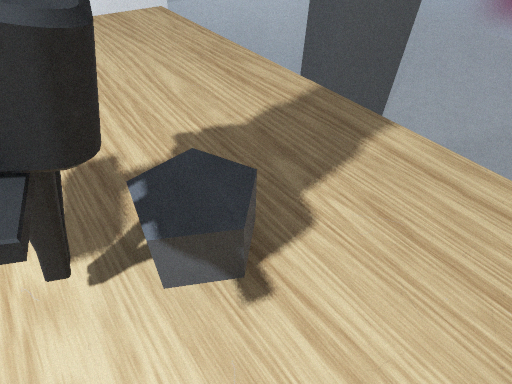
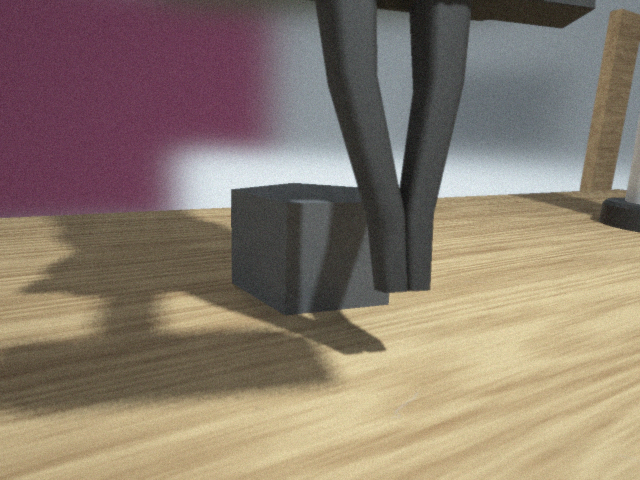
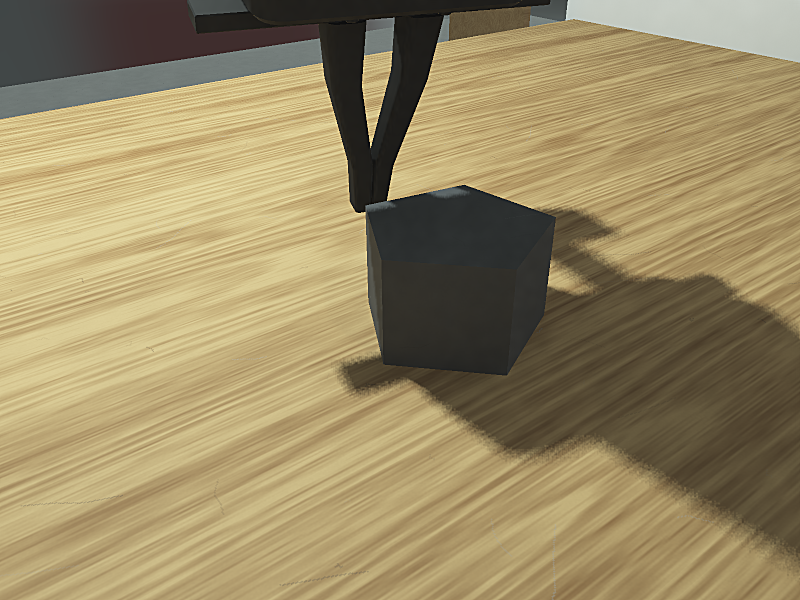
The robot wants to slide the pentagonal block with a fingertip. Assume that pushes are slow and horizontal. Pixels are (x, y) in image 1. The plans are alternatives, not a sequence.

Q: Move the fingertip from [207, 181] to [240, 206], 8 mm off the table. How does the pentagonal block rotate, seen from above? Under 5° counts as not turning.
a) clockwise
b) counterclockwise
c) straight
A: a

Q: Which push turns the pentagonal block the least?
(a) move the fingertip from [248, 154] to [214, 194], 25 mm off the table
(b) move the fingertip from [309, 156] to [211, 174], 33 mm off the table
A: (a)

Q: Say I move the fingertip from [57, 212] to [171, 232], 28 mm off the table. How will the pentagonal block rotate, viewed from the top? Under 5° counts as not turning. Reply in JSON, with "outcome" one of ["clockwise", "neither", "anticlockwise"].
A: {"outcome": "anticlockwise"}

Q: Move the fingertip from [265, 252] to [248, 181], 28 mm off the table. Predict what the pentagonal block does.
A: It slides, and turns counterclockwise by about 15° (seen from above).

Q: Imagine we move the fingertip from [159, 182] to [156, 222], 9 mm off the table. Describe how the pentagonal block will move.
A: It slides, and turns counterclockwise by about 20° (seen from above).

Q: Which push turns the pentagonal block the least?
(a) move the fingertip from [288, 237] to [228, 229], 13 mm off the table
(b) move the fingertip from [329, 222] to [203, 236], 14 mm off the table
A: (a)

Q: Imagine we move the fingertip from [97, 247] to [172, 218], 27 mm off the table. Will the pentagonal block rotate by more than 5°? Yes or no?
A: No
